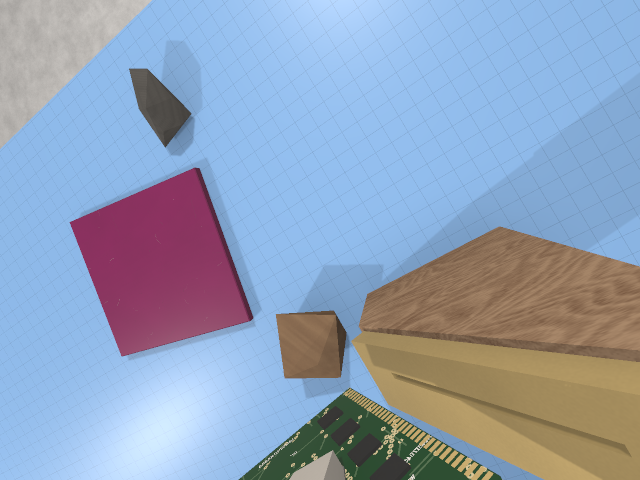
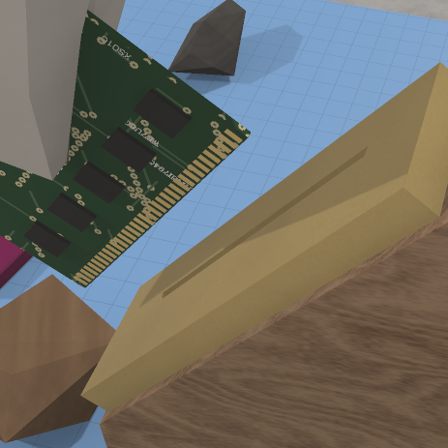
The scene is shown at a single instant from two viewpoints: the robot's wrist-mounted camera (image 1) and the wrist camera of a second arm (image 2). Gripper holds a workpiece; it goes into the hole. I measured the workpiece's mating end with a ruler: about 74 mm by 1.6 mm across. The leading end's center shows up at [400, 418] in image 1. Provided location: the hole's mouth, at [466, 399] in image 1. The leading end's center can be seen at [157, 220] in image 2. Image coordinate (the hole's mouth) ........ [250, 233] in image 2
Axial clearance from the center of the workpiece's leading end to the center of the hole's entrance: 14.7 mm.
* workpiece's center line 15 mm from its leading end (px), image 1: [363, 453]
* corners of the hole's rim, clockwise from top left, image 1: [391, 372], [620, 443], [628, 456], [395, 378]
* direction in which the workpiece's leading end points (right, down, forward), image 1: [0.80, -0.47, 0.37]
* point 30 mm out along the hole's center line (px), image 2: [130, 145]
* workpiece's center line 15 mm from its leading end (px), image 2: [97, 179]
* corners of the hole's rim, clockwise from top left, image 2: [163, 292], [365, 147], [362, 157], [159, 300]
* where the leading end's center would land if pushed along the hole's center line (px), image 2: [212, 259]
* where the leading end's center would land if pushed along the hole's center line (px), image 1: [431, 387]
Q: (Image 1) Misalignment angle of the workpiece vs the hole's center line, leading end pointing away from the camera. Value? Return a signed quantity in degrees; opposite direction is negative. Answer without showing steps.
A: -1.7
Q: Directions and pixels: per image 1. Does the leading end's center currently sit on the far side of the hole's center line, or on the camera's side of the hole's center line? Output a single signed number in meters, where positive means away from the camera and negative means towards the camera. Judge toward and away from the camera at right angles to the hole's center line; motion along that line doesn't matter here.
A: 0.012
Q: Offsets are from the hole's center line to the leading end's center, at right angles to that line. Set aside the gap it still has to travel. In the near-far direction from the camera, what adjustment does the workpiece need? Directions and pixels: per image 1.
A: Move it nearer the camera.
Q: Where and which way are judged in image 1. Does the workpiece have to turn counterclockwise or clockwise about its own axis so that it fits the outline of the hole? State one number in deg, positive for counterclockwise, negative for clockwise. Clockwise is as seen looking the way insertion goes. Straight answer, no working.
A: 0.2
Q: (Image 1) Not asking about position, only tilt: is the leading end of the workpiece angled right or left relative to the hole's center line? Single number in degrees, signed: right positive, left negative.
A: 1.4
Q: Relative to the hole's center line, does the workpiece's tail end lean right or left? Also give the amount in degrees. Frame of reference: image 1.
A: left, 1.4°
